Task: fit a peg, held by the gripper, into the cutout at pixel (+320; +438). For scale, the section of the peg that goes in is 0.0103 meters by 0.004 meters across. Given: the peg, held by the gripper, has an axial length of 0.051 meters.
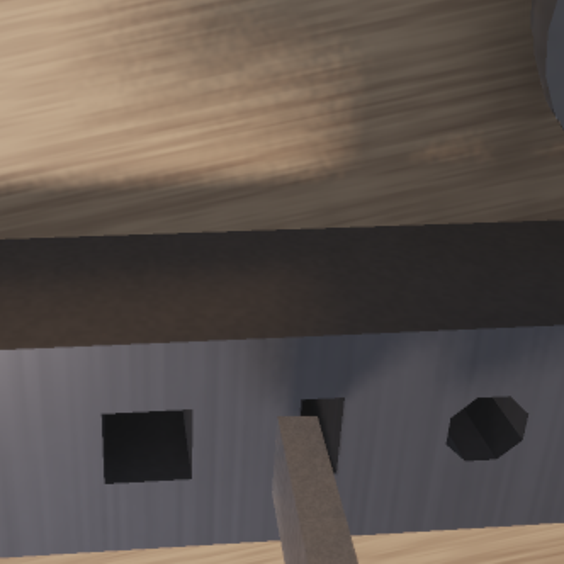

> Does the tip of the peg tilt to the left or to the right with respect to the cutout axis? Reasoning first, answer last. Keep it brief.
Tip at (293, 453)
10 mm back along its center line: (312, 535)
If it were straight, that would be at (318, 534)
The difference has a component of 6.7 px to the left
At about 10.94 px/mm, that's 6.7 / 10.94 = 0.6 mm
Its tail end leans asin(0.6 / 10) = 3° that way, so its tip points to the right
Answer: right
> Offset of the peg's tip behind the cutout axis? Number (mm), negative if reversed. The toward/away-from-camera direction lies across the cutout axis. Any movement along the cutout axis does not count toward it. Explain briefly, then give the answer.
Tip at (293, 453), cutout at (320, 438)
Gap along the axis ≈ 7.9 mm
Pushed straight in, it lands at (277, 401)
Its miss has a component of 47.5 px toward the viewer
Scale that way ≈ 6.75 px/mm
Offset = 47.5 / 6.75 = 7.0 mm
Answer: -7.0
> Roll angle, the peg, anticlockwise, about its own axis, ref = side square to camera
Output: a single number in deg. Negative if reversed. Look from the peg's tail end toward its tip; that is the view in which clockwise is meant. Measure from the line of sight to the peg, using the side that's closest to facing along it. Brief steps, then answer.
Across its tip, its midline runs from (274, 453) to (313, 453)
Square to the camera, that would run from (274, 457) to (312, 450)
So it's rolled about 13° clockwise
Answer: -13
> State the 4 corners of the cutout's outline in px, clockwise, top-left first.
(302, 400), (345, 398), (336, 473), (296, 476)
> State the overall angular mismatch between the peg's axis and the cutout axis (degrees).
4°
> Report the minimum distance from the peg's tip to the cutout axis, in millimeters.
7.8 mm
